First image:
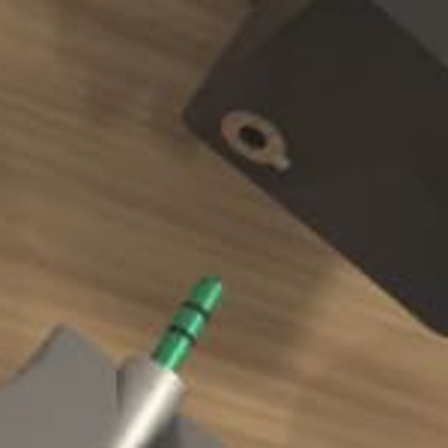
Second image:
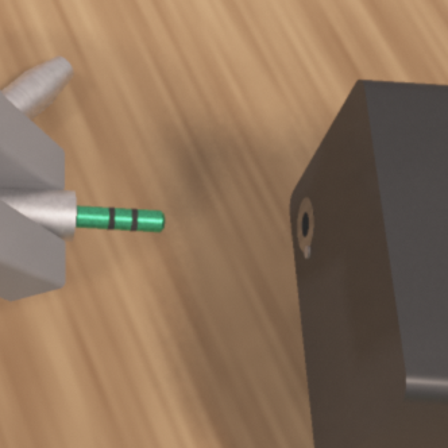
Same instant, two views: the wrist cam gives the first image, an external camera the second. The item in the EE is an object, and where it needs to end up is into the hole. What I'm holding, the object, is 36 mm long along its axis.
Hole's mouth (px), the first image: (253, 137)
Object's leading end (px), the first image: (213, 283)
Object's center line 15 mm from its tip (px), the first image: (150, 386)
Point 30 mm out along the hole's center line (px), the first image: (142, 316)
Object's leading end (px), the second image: (163, 221)
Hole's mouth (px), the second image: (305, 224)
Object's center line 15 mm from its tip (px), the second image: (66, 215)
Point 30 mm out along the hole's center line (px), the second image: (117, 212)
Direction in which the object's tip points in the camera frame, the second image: [1.00, 0.06, -0.05]
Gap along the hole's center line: 23.8 mm
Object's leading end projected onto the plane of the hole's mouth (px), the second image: (317, 231)
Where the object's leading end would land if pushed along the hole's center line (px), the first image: (297, 140)

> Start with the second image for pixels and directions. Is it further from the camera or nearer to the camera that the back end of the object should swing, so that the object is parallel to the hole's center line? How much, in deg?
2° nearer

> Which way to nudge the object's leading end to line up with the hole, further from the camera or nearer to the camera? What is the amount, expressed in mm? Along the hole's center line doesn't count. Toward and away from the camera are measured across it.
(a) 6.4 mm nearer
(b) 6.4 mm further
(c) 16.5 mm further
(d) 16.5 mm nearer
b

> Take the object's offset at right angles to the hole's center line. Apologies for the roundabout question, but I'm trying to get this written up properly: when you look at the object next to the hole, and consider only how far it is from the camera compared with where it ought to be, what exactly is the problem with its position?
It's too close to the camera
